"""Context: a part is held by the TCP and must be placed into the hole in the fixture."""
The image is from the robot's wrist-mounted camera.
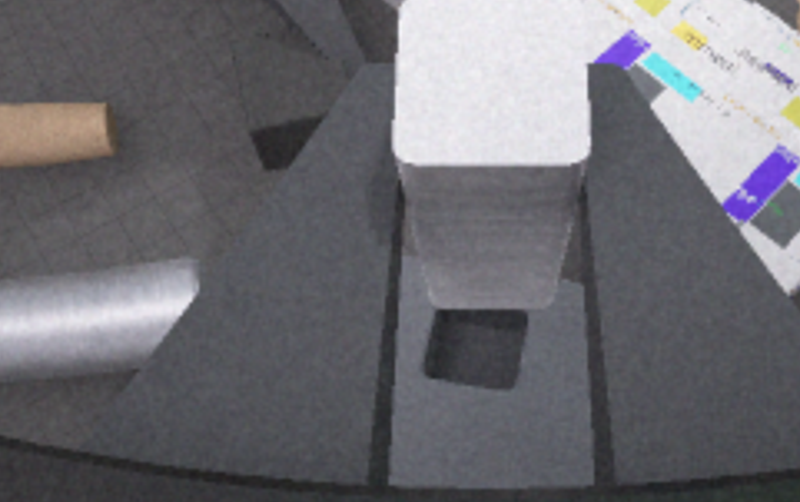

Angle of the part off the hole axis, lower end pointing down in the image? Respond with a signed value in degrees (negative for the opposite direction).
-5
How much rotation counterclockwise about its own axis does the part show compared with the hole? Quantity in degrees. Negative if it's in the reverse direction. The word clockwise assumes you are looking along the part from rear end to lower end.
10
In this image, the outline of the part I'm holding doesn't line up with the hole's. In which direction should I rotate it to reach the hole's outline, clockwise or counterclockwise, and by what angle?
Clockwise, 10°.
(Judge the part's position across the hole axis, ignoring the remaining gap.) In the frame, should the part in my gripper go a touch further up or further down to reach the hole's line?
up
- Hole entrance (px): (475, 342)
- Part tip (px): (491, 252)
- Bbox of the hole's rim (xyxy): [420, 293, 530, 392]
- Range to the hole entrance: 27.8 cm
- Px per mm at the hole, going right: 4.3
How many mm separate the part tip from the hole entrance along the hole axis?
Can't tell exactly from this far: about 74 to 102 mm. A closer look would settle it.
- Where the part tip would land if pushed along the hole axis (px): (490, 360)
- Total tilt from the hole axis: 5°
